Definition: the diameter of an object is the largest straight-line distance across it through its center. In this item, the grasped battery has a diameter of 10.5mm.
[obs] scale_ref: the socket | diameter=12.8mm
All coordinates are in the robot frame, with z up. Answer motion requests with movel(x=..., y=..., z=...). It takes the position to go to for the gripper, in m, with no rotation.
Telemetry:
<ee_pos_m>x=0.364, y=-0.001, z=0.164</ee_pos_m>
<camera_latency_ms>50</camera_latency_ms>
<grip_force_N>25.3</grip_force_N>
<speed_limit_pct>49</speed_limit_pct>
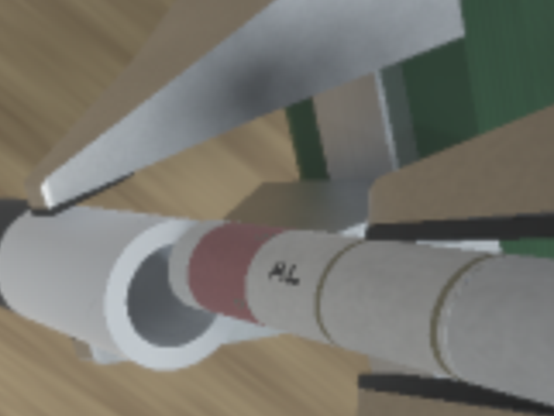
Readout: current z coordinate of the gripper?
0.164 m

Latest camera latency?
50 ms
